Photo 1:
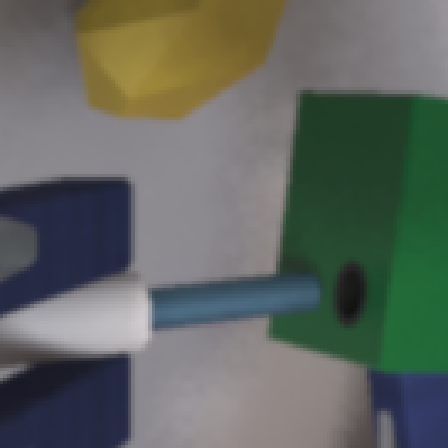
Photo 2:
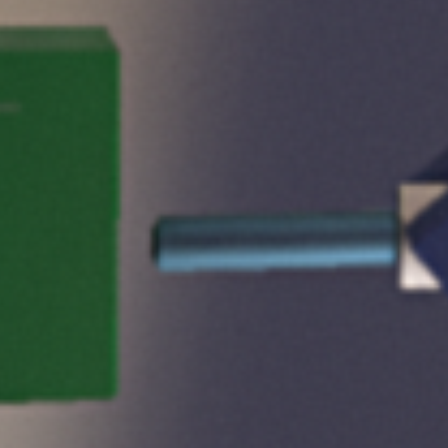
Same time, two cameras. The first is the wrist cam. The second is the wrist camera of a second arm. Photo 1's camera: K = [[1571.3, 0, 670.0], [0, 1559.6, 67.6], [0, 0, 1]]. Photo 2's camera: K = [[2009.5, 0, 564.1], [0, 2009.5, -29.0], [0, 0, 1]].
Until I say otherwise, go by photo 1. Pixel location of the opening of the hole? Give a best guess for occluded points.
(350, 294)
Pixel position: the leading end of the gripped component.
(316, 290)
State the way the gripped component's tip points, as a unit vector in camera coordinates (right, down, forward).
[0.78, -0.02, 0.63]
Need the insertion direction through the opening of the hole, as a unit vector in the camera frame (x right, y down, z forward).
[0.75, 0.14, 0.64]
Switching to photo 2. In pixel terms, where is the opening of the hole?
(115, 273)
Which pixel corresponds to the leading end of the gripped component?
(153, 243)
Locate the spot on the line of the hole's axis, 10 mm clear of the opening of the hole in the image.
(254, 269)
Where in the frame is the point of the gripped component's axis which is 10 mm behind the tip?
(292, 239)
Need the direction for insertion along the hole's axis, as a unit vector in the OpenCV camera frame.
[-0.97, -0.01, -0.26]
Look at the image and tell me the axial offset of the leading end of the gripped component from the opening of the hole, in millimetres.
2.7
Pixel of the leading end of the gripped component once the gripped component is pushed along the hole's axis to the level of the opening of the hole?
(115, 244)
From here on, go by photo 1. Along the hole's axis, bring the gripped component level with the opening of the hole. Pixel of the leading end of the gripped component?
(339, 291)
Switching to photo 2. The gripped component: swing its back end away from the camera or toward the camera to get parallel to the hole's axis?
Away
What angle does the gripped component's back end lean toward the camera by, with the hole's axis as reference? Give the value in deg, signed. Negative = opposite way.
9.3
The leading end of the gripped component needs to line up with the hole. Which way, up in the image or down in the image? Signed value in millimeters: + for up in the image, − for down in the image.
-2.1
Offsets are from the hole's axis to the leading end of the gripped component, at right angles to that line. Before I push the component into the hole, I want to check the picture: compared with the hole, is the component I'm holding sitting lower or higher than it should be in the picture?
higher
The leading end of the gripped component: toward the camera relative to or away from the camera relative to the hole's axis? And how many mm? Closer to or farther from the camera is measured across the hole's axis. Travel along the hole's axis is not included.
0.3 mm toward
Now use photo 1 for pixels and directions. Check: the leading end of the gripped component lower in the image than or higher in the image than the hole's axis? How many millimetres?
0.2 mm higher
